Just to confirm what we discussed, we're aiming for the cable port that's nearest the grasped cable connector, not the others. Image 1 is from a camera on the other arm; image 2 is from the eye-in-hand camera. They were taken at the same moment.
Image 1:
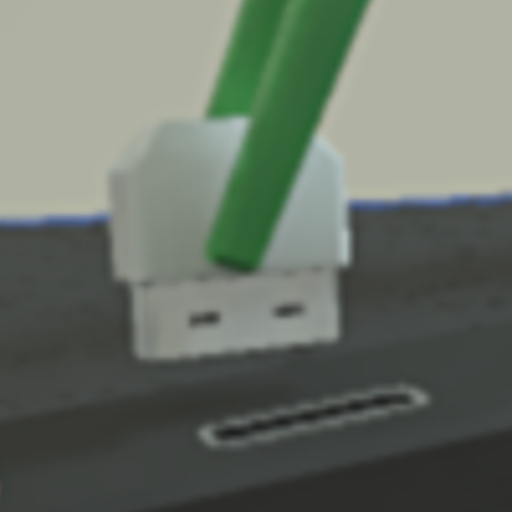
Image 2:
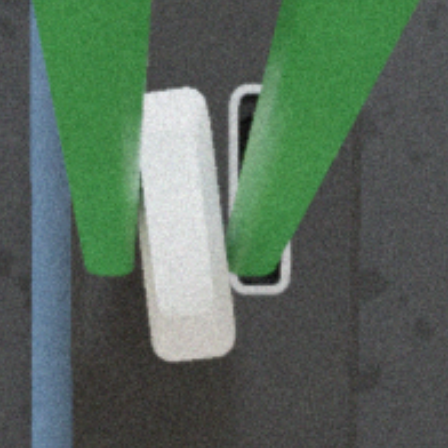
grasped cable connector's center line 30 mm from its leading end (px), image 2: [176, 221]
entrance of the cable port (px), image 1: [315, 415]
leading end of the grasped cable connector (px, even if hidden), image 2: [189, 233]
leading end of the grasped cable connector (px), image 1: [240, 348]
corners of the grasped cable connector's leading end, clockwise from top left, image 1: [134, 357], [322, 336], [342, 340], [151, 362]
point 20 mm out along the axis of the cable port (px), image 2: [282, 190]
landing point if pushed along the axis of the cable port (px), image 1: [247, 403]

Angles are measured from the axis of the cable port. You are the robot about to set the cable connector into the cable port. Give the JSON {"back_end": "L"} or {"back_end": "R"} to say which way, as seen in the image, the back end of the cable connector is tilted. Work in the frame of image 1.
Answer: {"back_end": "R"}

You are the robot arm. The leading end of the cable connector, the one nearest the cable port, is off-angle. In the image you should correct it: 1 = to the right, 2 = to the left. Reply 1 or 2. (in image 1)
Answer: 1
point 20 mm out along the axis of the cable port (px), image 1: [299, 269]

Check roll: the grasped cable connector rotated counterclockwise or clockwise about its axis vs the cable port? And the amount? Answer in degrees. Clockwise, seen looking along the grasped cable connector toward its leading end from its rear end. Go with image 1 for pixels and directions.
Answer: counterclockwise, 7.2°
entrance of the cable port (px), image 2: [260, 189]
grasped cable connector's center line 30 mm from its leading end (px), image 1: [224, 124]

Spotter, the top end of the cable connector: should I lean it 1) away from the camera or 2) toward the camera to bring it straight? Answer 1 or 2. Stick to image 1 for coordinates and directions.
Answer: 2

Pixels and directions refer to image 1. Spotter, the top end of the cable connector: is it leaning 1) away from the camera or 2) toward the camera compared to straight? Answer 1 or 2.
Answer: 1

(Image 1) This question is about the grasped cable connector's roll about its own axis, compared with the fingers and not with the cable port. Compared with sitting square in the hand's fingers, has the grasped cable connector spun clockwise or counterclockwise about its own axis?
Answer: counterclockwise
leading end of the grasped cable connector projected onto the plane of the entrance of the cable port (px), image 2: [185, 231]
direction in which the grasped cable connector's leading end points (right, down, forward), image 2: [0.13, 0.03, 0.99]

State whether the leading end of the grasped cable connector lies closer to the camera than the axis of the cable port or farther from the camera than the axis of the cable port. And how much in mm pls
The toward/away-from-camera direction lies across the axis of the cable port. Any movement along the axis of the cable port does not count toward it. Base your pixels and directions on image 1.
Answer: farther, 9 mm

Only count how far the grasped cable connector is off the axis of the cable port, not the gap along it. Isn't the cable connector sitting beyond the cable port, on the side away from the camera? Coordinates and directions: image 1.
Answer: Yes
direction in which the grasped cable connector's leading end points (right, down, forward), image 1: [0.04, 0.98, 0.17]
